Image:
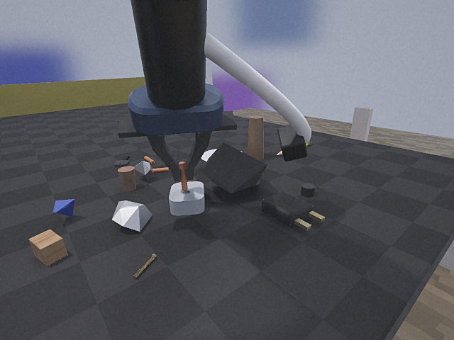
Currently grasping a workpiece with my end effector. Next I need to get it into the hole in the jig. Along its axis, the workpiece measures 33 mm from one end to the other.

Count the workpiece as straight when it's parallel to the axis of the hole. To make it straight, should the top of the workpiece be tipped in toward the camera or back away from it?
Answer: It should be tipped 10 degrees in toward the camera.
